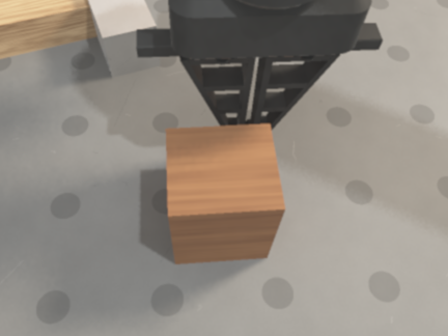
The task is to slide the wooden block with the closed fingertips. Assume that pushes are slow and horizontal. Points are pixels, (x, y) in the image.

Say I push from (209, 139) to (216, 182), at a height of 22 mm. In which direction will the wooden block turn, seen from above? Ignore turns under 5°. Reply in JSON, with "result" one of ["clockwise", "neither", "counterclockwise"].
{"result": "neither"}
